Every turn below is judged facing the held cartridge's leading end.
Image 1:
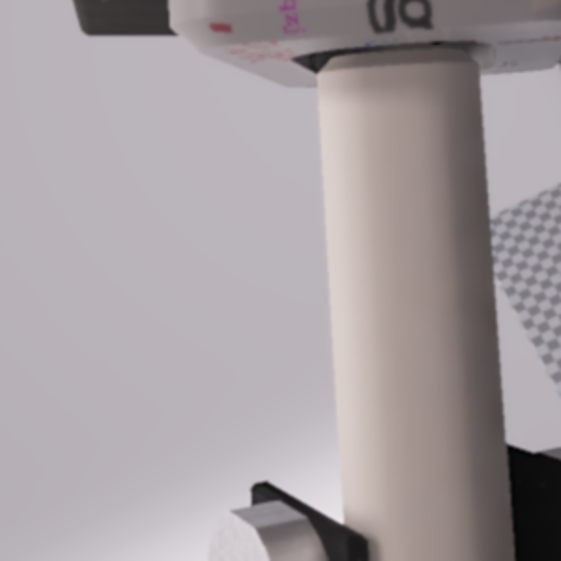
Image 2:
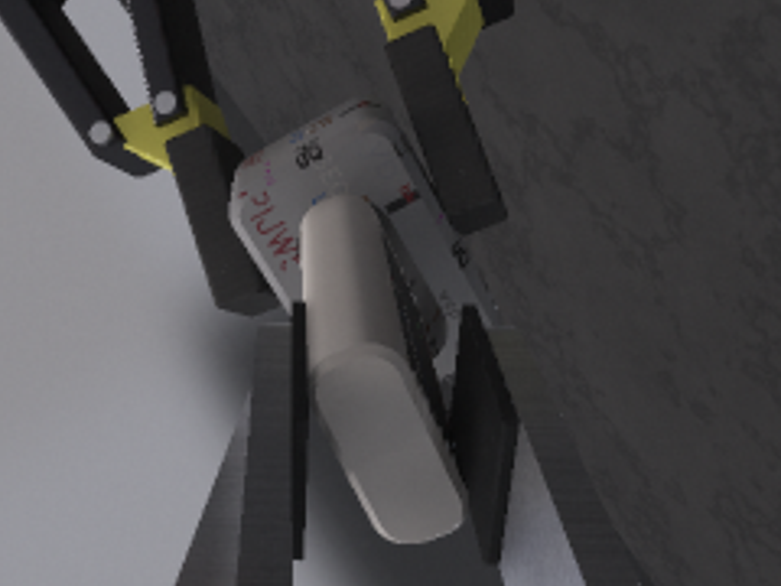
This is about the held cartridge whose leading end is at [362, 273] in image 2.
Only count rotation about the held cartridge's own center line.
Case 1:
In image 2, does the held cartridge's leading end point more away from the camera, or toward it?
away
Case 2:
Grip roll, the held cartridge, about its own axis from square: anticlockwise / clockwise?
clockwise
